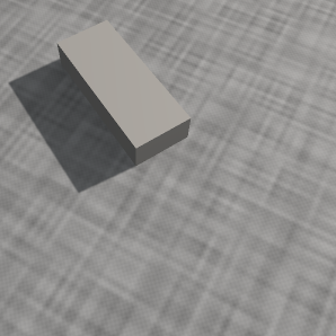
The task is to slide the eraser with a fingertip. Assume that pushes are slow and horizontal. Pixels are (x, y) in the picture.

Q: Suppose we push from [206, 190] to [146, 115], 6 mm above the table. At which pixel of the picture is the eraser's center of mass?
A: [120, 88]

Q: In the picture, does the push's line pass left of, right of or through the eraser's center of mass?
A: Through it

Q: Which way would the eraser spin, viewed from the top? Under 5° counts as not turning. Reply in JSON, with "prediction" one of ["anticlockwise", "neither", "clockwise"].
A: {"prediction": "neither"}
